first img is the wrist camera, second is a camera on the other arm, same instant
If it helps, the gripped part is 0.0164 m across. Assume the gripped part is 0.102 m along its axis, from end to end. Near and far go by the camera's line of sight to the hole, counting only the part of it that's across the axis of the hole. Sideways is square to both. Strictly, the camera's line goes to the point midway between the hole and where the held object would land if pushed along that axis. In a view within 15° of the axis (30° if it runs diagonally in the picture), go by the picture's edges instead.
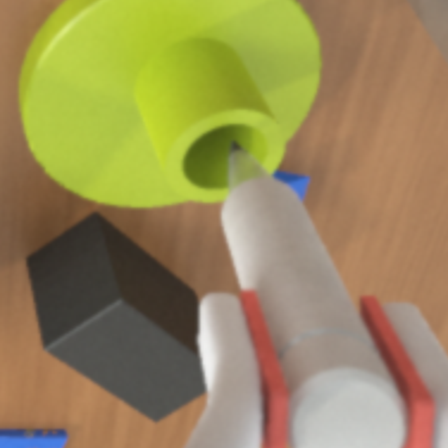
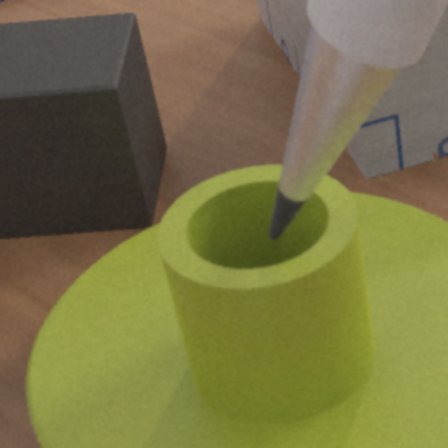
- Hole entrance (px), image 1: (225, 157)
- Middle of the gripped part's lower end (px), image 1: (234, 144)
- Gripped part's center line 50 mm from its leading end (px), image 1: (273, 242)
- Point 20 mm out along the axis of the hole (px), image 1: (255, 221)
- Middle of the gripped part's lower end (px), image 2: (273, 236)
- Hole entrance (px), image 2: (257, 223)
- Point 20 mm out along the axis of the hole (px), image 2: (236, 111)
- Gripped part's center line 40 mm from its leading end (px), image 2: (368, 21)
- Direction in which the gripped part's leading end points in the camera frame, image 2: [-0.37, 0.63, 0.68]
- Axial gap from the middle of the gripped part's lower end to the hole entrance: 0.5 mm
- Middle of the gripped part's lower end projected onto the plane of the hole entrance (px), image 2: (274, 238)
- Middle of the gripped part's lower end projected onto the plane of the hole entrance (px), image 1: (233, 142)
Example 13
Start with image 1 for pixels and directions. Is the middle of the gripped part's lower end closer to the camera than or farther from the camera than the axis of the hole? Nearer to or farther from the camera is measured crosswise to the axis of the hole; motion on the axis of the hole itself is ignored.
Closer
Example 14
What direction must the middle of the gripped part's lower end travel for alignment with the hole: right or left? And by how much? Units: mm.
Left, 3.4 mm
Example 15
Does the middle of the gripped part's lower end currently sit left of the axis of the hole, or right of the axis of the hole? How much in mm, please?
Right, 3.4 mm
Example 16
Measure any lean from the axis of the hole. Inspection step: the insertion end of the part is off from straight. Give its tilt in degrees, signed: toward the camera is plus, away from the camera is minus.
-27°
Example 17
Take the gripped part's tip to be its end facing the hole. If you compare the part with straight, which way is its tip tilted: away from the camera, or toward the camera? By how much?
Away from the camera, 27 degrees
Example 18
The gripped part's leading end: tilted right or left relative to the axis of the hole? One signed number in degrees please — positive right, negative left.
2
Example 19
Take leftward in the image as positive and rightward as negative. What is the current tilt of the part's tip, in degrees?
-2°
